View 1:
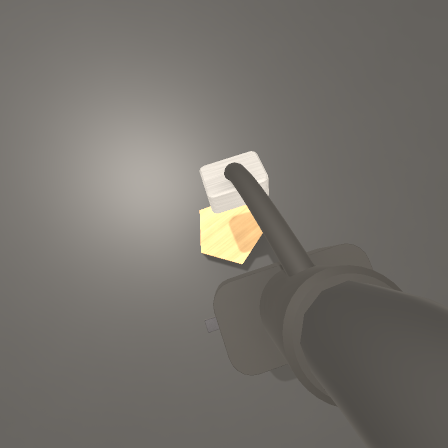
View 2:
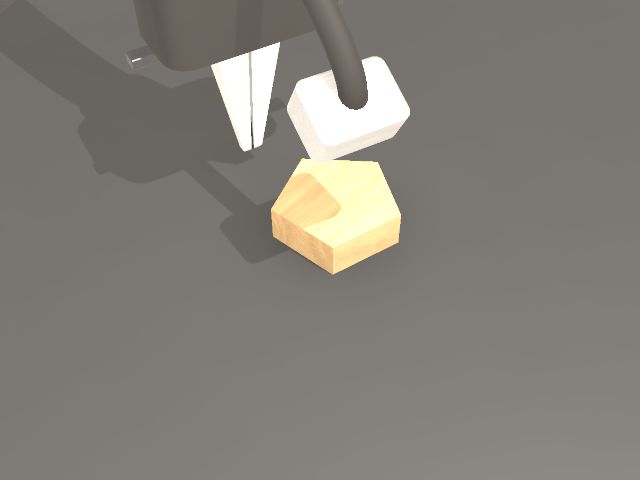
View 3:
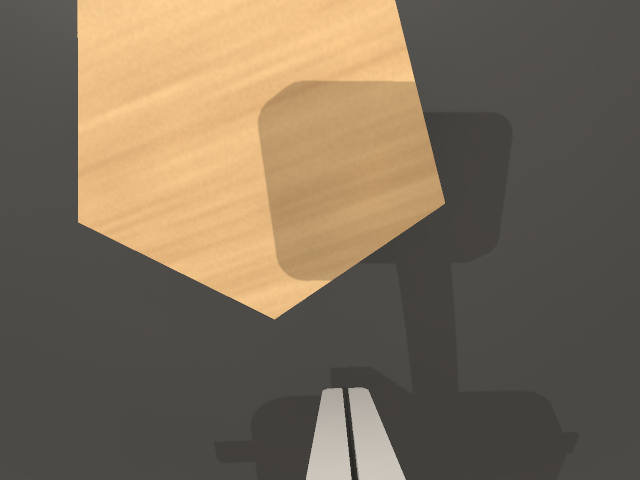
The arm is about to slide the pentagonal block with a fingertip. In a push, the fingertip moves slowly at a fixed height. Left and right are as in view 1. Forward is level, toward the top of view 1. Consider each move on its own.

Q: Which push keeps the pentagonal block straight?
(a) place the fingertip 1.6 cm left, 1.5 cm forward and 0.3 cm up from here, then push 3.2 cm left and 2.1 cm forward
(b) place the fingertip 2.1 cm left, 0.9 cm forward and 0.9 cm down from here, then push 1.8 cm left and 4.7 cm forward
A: (b)

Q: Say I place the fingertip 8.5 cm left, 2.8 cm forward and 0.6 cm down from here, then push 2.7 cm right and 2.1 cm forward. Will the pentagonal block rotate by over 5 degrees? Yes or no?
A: No

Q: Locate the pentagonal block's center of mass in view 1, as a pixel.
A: (229, 231)

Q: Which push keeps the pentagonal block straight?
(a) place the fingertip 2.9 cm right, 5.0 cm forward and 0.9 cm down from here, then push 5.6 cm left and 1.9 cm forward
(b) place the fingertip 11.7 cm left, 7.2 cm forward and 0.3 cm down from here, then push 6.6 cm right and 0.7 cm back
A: (b)

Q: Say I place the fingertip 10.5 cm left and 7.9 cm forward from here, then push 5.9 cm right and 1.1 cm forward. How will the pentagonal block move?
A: It slides, and turns clockwise by about 35° (seen from above).

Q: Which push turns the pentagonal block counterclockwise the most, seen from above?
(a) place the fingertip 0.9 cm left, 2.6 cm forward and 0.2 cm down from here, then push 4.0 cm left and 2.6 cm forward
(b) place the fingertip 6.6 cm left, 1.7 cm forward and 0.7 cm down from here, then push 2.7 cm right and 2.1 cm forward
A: (b)
